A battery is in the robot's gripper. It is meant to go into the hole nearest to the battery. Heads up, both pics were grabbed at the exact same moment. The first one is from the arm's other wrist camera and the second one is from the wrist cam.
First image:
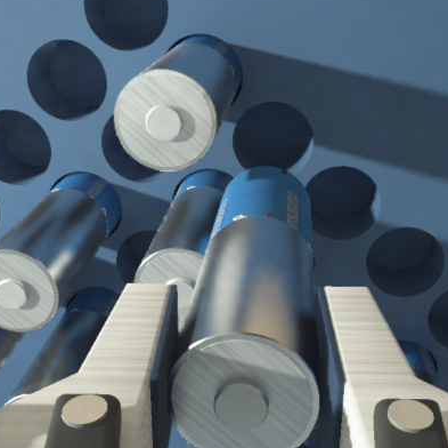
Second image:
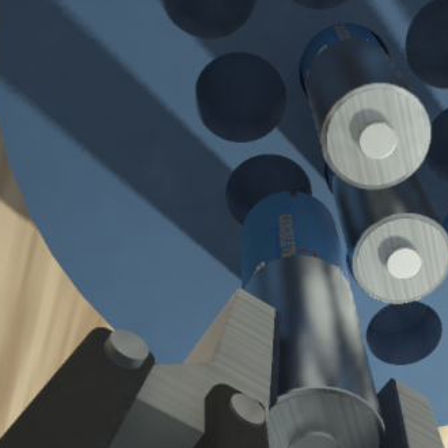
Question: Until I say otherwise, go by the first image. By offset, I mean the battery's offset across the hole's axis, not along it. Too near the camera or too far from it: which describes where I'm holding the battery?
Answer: Too far from it.
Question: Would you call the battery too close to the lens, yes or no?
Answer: No
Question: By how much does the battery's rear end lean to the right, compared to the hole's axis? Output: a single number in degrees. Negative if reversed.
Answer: 0
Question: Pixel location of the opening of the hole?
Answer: (272, 141)
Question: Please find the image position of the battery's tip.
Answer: (265, 207)
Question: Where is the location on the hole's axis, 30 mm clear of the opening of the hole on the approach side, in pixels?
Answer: (268, 175)
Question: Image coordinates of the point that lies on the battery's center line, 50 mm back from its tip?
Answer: (251, 321)
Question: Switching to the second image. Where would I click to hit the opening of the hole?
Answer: (269, 194)
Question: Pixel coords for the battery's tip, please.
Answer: (289, 233)
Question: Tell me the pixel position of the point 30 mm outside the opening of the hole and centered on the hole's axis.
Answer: (272, 245)
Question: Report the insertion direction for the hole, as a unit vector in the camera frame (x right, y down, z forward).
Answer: [-0.08, -0.47, 0.88]
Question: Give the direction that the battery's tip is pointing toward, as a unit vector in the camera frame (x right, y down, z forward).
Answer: [-0.08, -0.47, 0.88]
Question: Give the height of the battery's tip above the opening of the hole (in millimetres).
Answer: 35 mm
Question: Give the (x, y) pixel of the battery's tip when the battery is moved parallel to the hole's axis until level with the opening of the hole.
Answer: (282, 176)
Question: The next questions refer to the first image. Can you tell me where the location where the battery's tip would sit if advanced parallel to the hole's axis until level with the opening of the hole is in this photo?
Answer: (271, 163)
